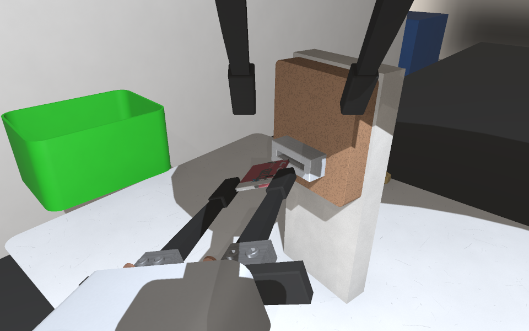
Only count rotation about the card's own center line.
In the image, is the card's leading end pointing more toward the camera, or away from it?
away
